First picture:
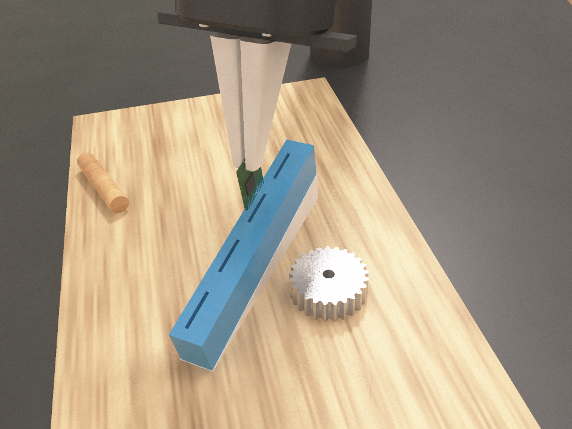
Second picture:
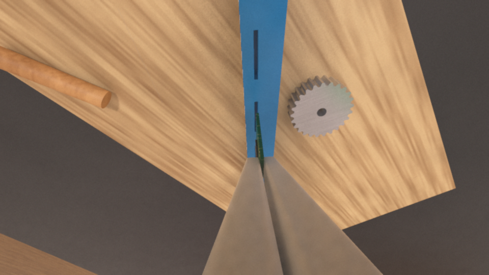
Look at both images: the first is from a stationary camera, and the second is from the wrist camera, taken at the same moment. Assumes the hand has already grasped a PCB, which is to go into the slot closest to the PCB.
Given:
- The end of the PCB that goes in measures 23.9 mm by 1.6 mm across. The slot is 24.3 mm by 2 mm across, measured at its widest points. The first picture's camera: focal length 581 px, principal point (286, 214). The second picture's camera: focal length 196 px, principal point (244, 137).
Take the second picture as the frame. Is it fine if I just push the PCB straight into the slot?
Yes. It's lined up and straight, so slide it straight in.
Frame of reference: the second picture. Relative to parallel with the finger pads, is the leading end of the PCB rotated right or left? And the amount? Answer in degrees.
0 degrees
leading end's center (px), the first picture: (254, 196)
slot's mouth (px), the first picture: (257, 207)
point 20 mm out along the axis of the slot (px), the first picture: (252, 185)
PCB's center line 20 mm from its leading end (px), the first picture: (249, 173)
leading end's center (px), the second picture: (257, 128)
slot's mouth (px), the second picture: (256, 117)
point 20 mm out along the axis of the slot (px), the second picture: (258, 140)
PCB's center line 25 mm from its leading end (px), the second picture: (260, 161)
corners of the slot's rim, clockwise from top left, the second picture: (254, 101), (257, 101), (257, 131), (254, 131)
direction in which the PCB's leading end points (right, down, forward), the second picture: [-0.02, -0.70, 0.71]
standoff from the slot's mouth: 10 mm
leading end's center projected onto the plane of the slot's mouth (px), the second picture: (256, 117)
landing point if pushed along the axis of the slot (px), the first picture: (256, 207)
